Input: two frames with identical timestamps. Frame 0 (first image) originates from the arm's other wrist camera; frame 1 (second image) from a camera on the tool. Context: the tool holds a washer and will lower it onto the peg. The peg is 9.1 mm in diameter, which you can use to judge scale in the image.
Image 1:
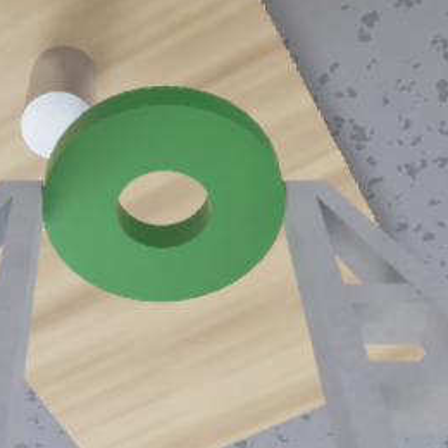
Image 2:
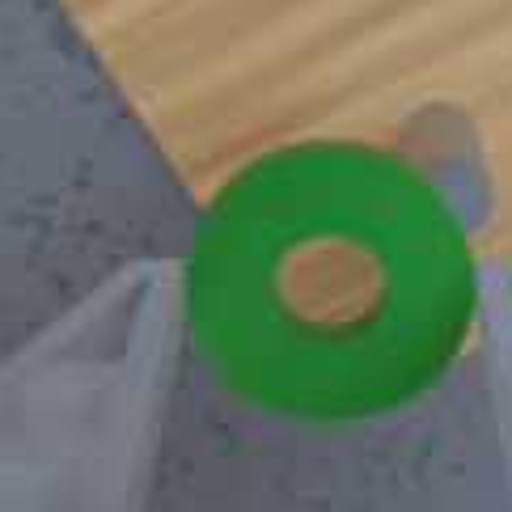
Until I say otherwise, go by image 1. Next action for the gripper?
Tilt the washer's rear end 7 deg toward the camera, pivoting on its leading end. Move the washer 11.9 mm left. Then guide it straight on.
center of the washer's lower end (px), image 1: (162, 188)
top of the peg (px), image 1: (58, 126)
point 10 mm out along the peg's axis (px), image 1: (54, 163)
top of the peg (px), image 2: (449, 199)
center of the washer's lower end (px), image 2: (330, 273)
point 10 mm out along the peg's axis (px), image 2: (456, 244)
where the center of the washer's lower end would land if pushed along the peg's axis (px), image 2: (332, 198)
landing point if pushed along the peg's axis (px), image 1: (156, 126)

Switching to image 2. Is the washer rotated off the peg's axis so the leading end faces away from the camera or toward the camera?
away

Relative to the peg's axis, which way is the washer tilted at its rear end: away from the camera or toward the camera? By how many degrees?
toward, 7 deg
